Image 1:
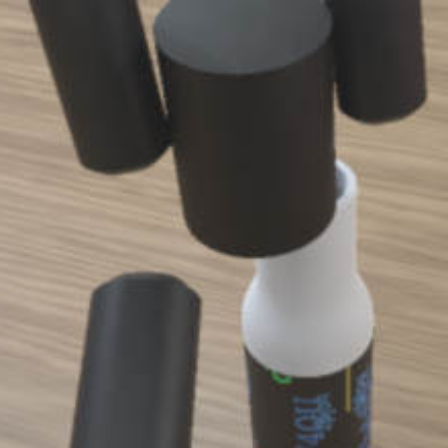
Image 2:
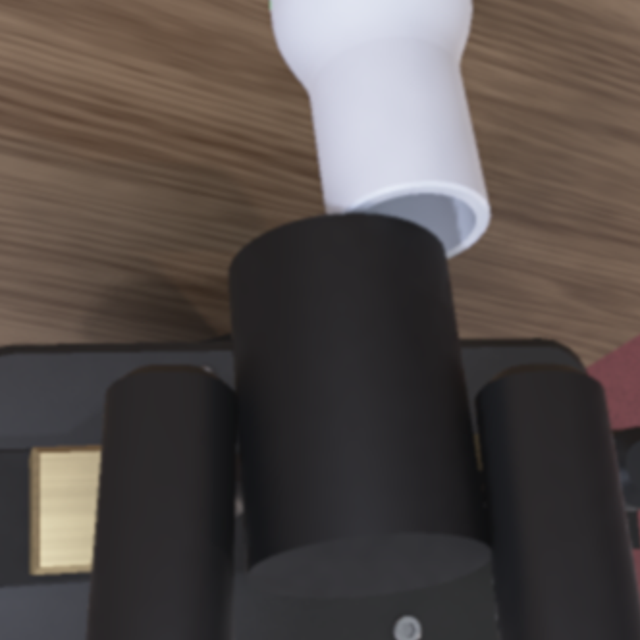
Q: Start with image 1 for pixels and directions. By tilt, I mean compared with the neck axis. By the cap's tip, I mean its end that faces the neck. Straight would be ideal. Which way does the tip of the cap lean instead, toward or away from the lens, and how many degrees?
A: Away from the lens, 3°

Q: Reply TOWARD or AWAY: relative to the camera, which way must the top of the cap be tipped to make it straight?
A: AWAY

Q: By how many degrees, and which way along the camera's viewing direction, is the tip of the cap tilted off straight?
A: 3° away from the camera

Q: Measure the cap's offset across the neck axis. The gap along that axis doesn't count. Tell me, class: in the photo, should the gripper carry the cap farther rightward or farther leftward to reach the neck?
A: It should carry it farther rightward.

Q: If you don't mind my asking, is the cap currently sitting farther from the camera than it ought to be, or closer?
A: closer
